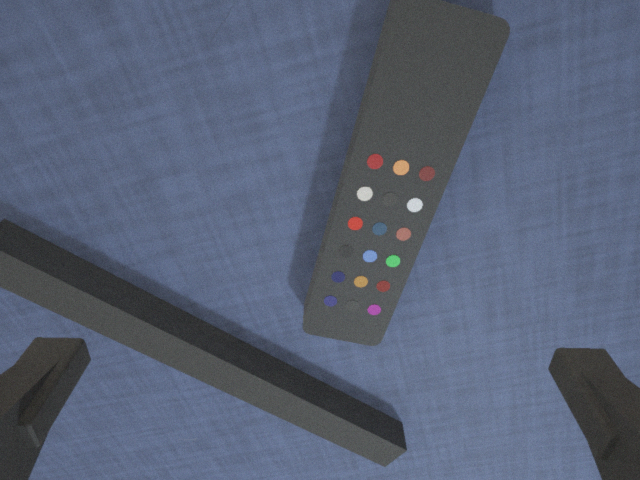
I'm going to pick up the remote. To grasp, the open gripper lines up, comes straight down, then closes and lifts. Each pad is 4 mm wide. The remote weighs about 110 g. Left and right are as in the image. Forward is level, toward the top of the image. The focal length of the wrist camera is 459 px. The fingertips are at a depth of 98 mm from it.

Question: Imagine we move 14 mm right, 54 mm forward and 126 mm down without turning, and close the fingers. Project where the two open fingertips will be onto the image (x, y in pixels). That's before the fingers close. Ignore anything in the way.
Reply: (232, 15) and (486, 19)

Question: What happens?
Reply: A finger hits the remote on the way in.

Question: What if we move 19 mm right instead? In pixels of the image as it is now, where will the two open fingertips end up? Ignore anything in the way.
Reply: (176, 349) and (639, 359)
